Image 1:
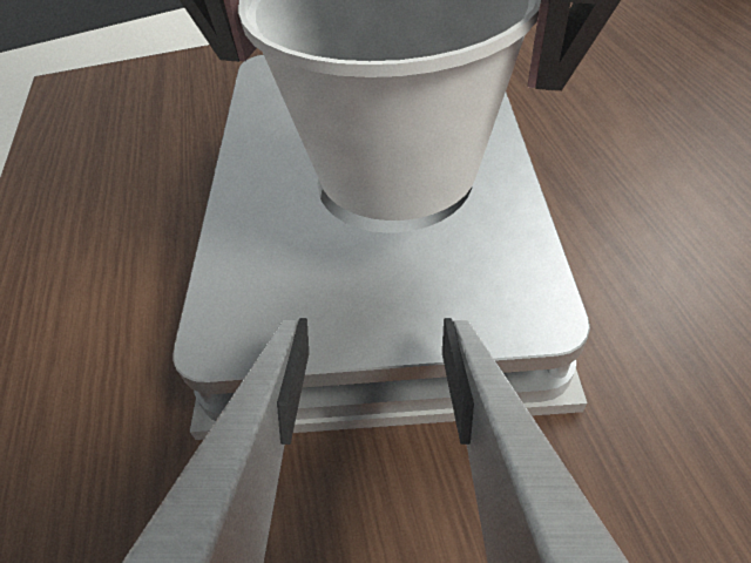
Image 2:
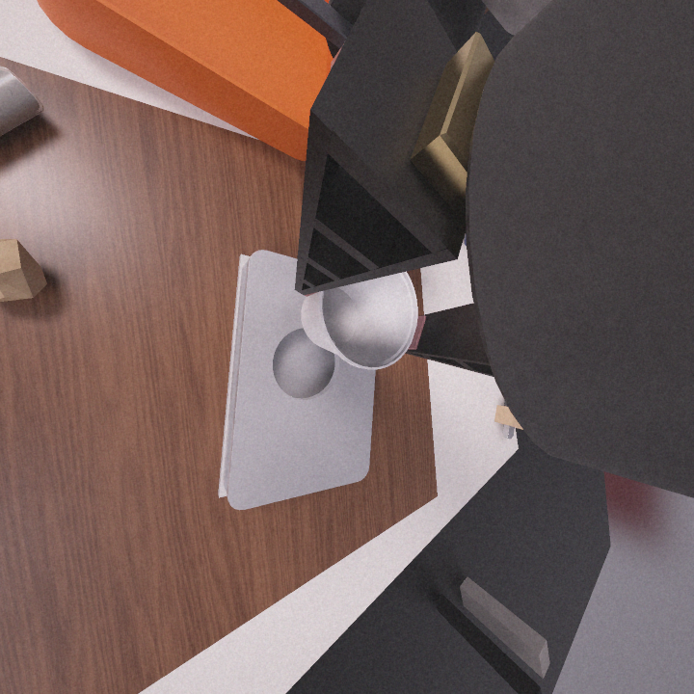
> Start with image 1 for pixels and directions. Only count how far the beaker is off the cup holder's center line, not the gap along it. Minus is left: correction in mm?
-1 mm
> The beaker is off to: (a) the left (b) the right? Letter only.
b
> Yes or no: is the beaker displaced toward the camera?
Yes
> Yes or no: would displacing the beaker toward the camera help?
No
